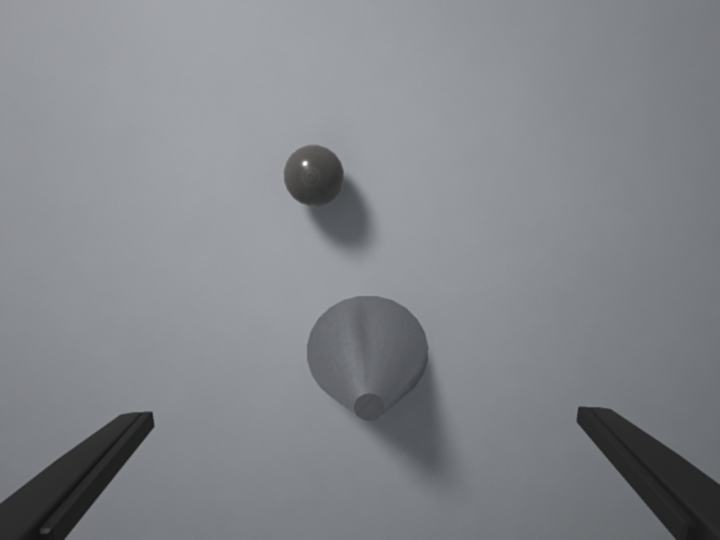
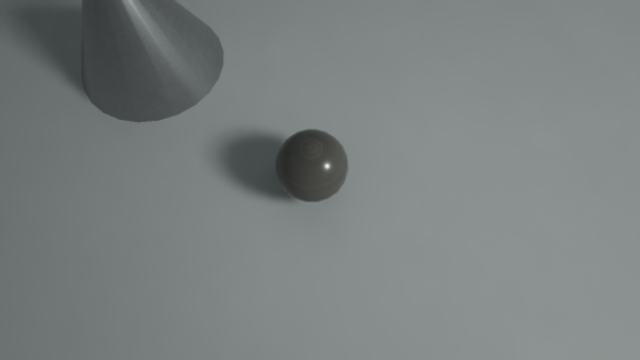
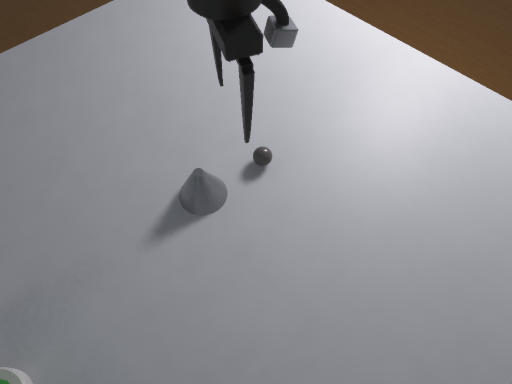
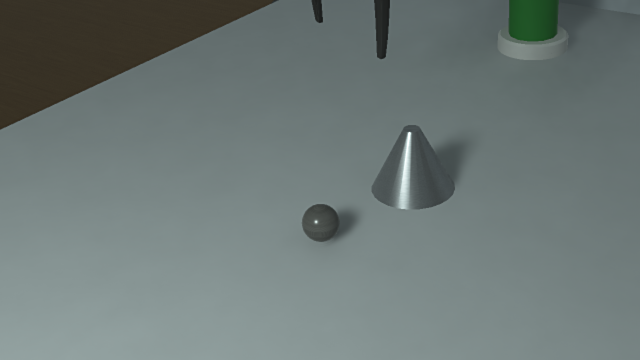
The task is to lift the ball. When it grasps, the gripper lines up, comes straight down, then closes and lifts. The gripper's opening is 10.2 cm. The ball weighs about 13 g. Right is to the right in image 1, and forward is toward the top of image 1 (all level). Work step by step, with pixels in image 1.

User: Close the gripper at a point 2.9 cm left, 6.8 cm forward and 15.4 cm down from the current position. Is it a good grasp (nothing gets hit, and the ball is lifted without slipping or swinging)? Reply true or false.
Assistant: Open fingertips: [220, 151] and [402, 148]
Their height above the table: 1.9 cm
Way in: clear.
The fingers overlap it by 1.0 cm from their tips.
They meet a corner or a slope.
That's too steep for friction to hold.
Answer: false
